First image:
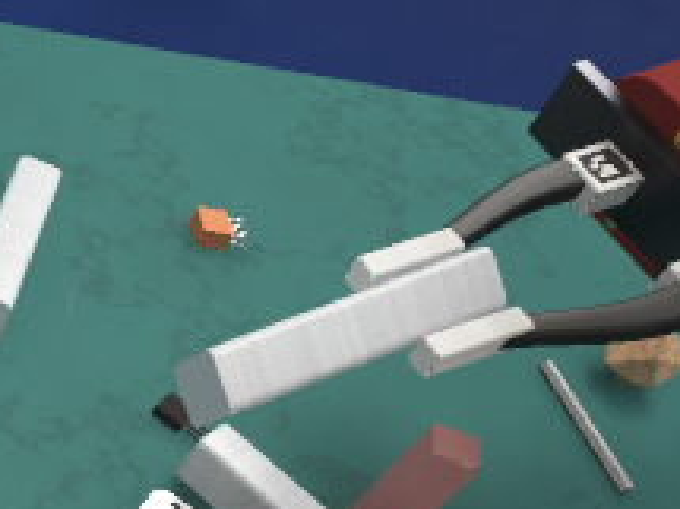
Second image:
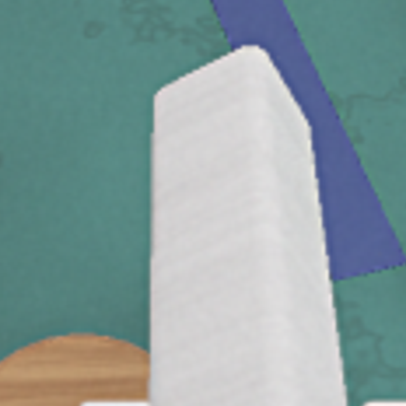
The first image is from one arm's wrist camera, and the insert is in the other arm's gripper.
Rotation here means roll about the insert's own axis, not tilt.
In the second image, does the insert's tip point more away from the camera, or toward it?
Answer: away
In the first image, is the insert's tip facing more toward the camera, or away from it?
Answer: toward
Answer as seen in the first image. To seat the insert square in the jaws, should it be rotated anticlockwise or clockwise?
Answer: anticlockwise
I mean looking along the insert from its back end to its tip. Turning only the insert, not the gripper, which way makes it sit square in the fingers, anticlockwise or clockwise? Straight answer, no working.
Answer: clockwise
